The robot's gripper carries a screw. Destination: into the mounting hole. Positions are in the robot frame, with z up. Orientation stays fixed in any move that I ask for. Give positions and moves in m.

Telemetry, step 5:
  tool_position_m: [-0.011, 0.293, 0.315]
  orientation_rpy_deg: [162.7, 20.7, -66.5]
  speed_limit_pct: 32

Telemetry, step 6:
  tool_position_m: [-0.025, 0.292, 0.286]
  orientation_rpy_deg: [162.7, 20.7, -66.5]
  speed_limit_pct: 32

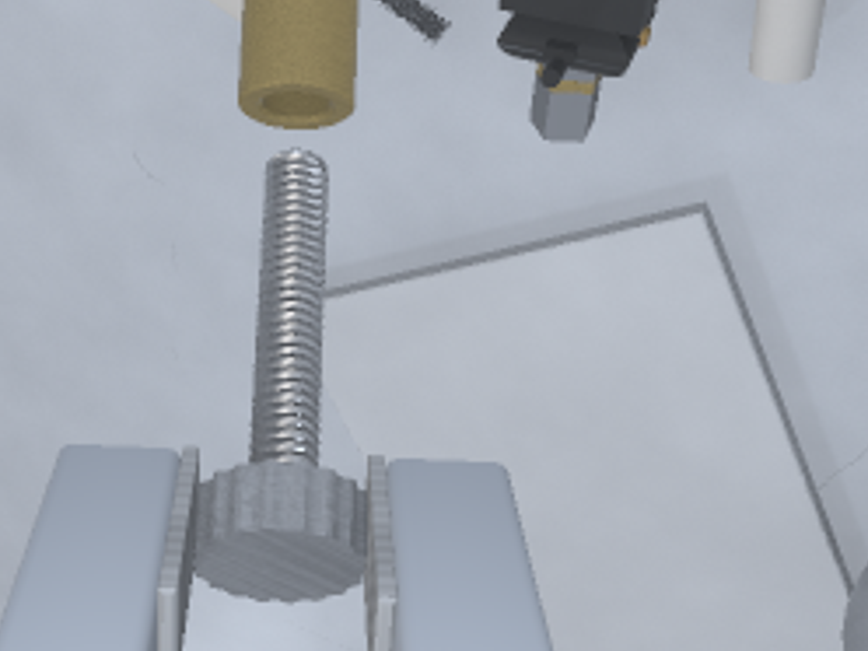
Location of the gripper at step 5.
[-0.011, 0.293, 0.315]

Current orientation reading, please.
[162.7, 20.7, -66.5]

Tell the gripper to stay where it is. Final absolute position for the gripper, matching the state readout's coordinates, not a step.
[-0.025, 0.292, 0.286]
